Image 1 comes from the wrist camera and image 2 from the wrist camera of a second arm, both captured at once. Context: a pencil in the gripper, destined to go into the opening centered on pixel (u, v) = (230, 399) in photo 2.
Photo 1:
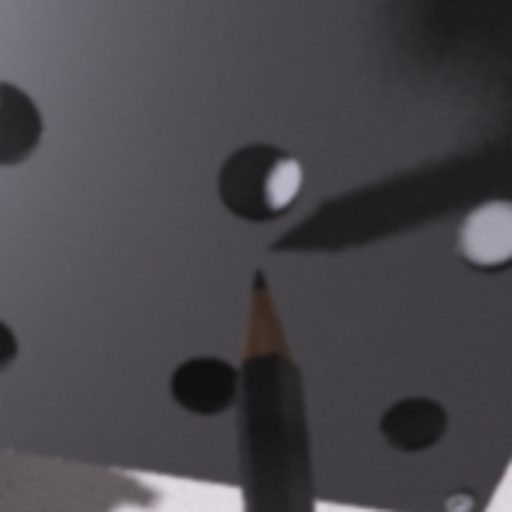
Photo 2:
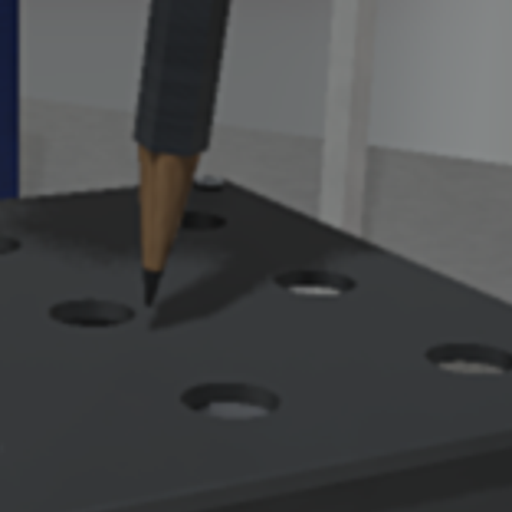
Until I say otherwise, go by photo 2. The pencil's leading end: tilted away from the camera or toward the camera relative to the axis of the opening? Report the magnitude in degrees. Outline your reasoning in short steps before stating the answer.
If it were straight, the pencil would be seen about 72° from end-on
It's seen about 68° from end-on
Its rear end leans 72 - 68 = 4° toward the camera, so its leading end points away from the camera
So: 4° away
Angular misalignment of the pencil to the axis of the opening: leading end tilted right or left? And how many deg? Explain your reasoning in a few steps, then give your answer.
Leading end at (148, 305)
30 mm back along its center line: (186, 34)
If it were straight, that would be at (156, 27)
The difference has a component of 30.5 px right
At about 9.65 px/mm, that's 30.5 / 9.65 = 3.2 mm
Its rear end leans asin(3.2 / 30) = 6° that way, so its leading end points left
So: 6° left
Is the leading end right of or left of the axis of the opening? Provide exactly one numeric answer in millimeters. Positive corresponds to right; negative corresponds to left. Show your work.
Leading end at (148, 305), opening at (230, 399)
Gap along the axis ≈ 3.5 mm
Pushed straight in, it lands at (147, 334)
Its miss has a component of 85.4 px left
Scale that way ≈ 9.39 px/mm
Offset = 85.4 / 9.39 = 9.1 mm
So: -9.1
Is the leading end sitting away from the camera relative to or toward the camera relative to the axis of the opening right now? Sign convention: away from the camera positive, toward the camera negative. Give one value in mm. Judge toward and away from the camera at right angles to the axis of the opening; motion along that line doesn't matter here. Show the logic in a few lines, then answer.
Photo 2: leading end at (148, 305), opening at (230, 399)
Photo 1: leading end at (258, 271), opening at (206, 386)
Let g be the gap along the axis, d the offset away from photo 2's camera, and s the offset to the right in photo 2
s ≈ -9.1 mm
In photo 2 it looks 10.0 mm out along the axis: 0.94 g + 0.35 d + 0.01 s = 10.0
In photo 1 it looks -14.1 mm out along the axis: 0.61 g - 0.58 d + 0.54 s = -14.1
Solving: g = 3.5 mm, d = 19.5 mm
So: 19.5
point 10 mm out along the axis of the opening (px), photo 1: (206, 432)
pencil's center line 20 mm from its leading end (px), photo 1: (268, 387)
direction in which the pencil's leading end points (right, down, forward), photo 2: [-0.14, 0.88, 0.46]
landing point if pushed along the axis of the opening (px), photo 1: (257, 256)
